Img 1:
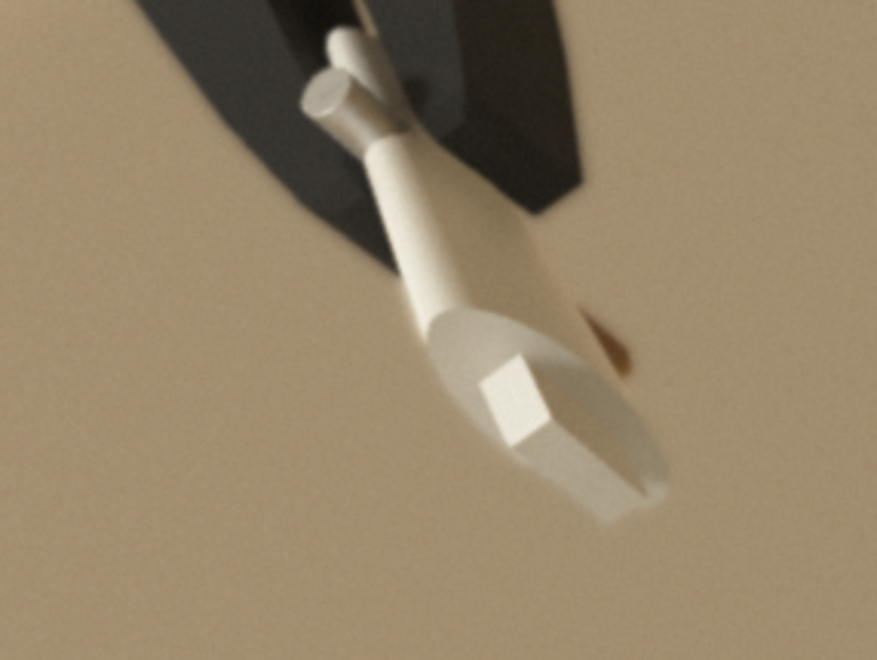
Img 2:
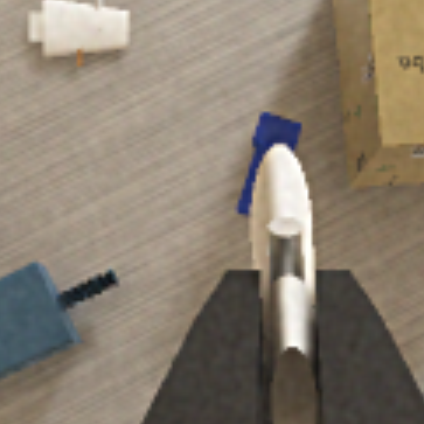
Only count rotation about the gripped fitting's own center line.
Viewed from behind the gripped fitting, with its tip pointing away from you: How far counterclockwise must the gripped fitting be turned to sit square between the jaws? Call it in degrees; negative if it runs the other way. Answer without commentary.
-1

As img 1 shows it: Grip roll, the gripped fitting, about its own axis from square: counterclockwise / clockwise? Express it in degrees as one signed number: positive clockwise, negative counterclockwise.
1
